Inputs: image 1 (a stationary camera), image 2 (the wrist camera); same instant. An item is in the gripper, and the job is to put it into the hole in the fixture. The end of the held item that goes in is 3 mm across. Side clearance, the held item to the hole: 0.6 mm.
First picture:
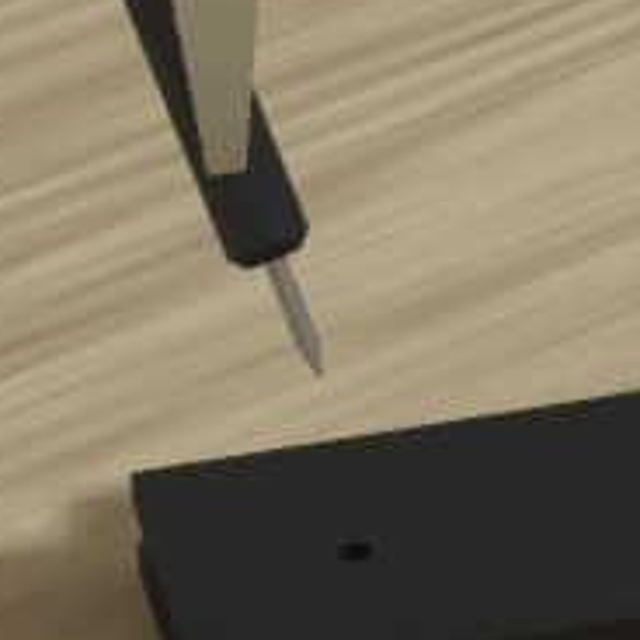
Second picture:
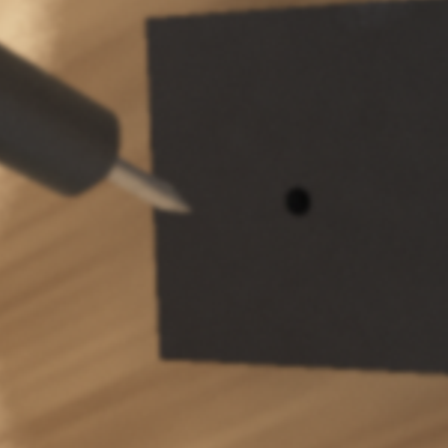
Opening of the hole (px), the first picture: [355, 552]
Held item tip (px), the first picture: [321, 378]
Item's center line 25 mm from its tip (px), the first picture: [248, 195]
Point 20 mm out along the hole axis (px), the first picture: [347, 421]
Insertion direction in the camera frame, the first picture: [0.10, 0.85, 0.52]
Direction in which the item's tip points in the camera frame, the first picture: [0.37, 0.92, 0.07]
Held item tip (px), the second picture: [189, 211]
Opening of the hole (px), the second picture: [297, 201]
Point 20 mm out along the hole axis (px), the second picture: [232, 217]
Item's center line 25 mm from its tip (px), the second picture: [40, 127]
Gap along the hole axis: 26.0 mm
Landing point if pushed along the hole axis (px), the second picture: [280, 191]
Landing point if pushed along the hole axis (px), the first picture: [332, 549]

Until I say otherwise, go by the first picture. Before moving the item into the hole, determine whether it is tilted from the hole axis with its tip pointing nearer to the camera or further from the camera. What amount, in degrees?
Nearer, 26°

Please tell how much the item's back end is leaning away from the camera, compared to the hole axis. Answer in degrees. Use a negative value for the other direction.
26

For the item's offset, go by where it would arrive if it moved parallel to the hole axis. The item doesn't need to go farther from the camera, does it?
No, it doesn't.

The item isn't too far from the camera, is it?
Yes, it is.

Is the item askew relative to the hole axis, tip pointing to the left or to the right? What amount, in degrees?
Right, 18°

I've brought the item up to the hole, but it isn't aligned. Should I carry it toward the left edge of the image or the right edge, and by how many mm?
The right edge, 2.9 mm

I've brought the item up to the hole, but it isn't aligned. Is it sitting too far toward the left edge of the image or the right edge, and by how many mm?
The left edge, 2.9 mm
